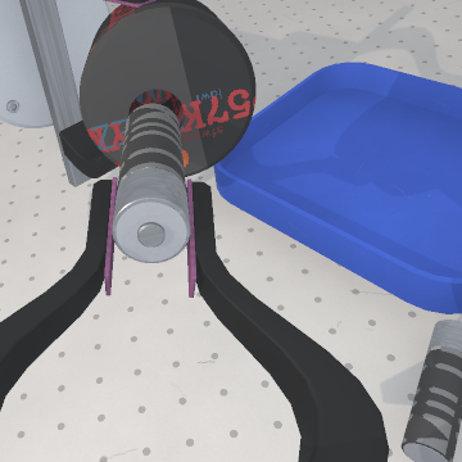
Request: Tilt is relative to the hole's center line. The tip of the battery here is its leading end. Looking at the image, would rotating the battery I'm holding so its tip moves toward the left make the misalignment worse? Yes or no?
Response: No

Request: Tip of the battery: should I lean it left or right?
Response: Left.

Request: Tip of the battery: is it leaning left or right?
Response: Right.

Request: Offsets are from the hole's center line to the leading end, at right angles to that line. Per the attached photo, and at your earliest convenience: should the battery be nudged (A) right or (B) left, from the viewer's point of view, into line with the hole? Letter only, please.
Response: A

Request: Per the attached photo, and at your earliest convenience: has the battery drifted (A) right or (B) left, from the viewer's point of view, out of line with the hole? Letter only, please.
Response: B

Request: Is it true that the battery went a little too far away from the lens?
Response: Yes

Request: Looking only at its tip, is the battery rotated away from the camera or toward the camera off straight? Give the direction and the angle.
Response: Toward the camera, 2°

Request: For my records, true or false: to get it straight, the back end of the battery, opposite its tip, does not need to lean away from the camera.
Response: True

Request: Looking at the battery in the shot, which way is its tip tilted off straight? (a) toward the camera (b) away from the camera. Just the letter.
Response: a
